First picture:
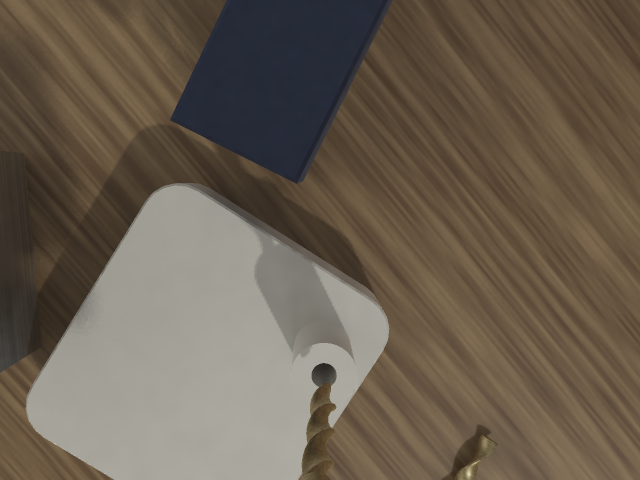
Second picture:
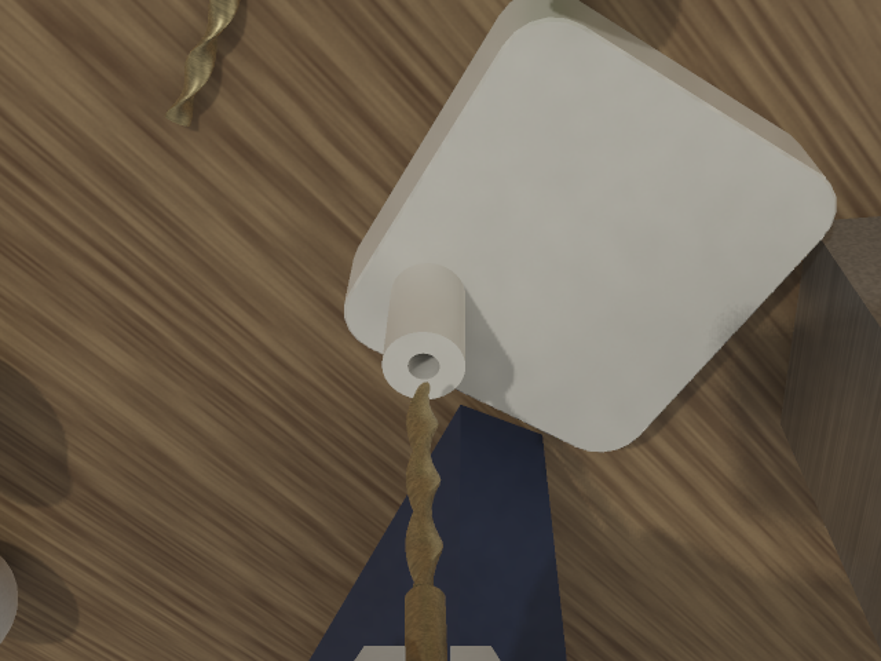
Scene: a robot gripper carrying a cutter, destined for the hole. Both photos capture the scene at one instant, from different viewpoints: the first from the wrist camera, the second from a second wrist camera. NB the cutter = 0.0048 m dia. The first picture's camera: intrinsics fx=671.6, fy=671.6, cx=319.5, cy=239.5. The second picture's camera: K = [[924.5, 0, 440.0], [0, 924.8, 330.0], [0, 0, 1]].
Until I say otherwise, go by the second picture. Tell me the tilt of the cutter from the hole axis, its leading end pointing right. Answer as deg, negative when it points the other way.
-3
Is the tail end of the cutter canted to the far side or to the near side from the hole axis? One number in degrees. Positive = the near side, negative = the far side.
0
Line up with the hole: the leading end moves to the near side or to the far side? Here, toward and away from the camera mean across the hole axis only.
far side
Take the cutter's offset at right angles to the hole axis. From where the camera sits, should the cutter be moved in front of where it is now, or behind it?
behind
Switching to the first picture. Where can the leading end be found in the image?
(324, 393)
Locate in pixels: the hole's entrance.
(324, 375)
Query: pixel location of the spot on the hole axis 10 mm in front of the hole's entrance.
(325, 391)
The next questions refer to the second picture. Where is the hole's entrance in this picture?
(423, 366)
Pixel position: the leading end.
(422, 393)
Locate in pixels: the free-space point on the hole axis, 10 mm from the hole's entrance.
(421, 404)
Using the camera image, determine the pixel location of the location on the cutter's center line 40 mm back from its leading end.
(425, 599)
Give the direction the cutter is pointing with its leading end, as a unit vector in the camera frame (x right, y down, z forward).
[-0.03, -0.56, 0.83]
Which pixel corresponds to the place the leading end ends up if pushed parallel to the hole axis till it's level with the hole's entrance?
(424, 361)
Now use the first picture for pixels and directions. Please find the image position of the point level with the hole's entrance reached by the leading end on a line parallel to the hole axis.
(323, 380)
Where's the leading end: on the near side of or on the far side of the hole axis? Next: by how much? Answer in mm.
far side, 1 mm
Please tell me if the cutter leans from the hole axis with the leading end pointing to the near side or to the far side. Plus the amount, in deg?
0°
